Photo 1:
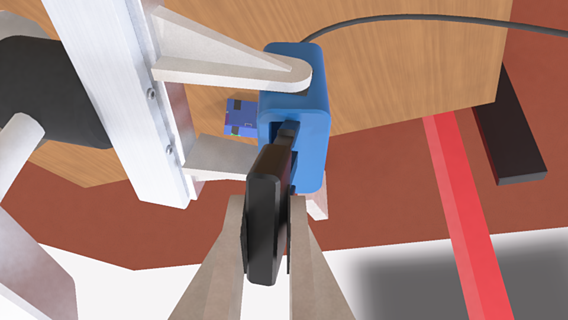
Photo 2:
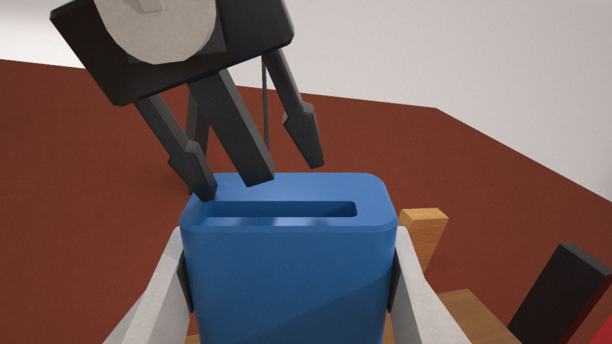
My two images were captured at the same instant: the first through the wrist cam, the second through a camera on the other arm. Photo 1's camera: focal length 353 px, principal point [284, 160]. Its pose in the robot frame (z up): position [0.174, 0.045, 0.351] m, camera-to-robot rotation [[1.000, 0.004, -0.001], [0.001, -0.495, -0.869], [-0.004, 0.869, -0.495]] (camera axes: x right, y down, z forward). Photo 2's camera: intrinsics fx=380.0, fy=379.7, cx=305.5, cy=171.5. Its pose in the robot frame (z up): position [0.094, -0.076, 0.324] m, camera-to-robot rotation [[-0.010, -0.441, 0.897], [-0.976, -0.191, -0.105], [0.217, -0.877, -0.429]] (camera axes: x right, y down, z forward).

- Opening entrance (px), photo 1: [277, 154]
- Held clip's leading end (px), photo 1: [290, 157]
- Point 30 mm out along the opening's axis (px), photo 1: [276, 215]
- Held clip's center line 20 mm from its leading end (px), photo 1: [280, 183]
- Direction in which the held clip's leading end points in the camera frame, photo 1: [0.18, -0.46, 0.87]
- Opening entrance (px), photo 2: [280, 208]
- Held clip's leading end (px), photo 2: [262, 177]
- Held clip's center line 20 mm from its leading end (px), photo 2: [224, 107]
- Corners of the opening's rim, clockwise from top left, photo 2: [207, 200], [354, 200], [358, 217], [200, 217]
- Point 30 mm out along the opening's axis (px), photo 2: [275, 82]
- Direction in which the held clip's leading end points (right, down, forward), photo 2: [0.34, 0.75, 0.57]
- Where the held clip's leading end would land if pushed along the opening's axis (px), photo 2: [263, 198]
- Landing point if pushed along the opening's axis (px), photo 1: [290, 147]

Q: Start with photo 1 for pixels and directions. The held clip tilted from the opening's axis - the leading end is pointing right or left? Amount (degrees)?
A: Right, 10.3°

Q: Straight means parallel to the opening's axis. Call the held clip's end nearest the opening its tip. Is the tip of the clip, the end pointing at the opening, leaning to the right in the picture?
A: Yes

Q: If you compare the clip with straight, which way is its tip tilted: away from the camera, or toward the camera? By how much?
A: Away from the camera, 20.0 degrees

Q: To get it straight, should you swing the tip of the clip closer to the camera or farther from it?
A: closer

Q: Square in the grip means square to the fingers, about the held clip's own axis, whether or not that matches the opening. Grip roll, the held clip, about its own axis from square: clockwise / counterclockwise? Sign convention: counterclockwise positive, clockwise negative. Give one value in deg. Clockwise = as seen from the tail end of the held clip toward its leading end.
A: -1.8

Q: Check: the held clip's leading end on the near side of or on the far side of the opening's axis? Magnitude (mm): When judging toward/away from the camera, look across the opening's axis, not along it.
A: Near side, 4.5 mm

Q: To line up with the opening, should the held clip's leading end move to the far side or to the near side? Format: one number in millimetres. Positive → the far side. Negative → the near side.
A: 4.5

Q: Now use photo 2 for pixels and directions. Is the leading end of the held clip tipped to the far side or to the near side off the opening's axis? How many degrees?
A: Far side, 8.8°

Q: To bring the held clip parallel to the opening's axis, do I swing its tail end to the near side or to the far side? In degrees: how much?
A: Far side, 8.8°

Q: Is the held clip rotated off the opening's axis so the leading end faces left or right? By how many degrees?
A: Right, 20.7°

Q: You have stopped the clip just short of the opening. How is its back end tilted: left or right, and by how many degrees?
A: Left, 20.7°
